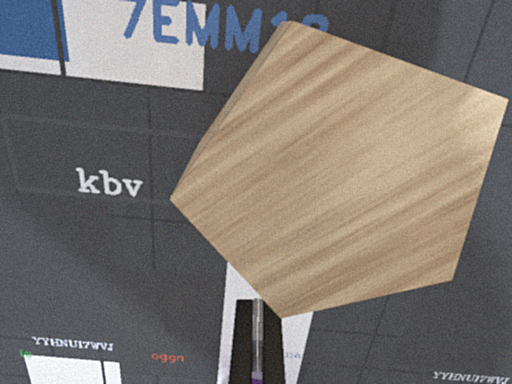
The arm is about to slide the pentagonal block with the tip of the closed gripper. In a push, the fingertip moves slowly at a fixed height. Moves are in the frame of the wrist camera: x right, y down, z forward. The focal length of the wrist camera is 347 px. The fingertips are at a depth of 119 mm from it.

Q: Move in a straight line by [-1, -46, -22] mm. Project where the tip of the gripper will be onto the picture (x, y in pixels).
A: [254, 177]

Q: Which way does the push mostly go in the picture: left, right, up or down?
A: up

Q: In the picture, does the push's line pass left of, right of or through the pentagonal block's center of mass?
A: Left of it

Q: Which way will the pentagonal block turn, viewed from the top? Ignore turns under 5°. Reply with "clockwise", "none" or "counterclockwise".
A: clockwise
